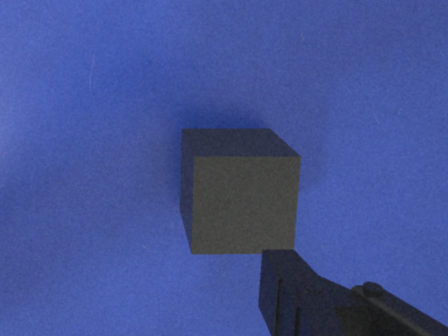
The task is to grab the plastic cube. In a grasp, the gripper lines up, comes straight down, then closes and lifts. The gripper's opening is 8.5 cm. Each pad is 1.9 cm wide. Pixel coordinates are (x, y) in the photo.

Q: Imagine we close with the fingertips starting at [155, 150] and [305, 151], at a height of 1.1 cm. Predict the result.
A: It's held firmly, and lifts cleanly.
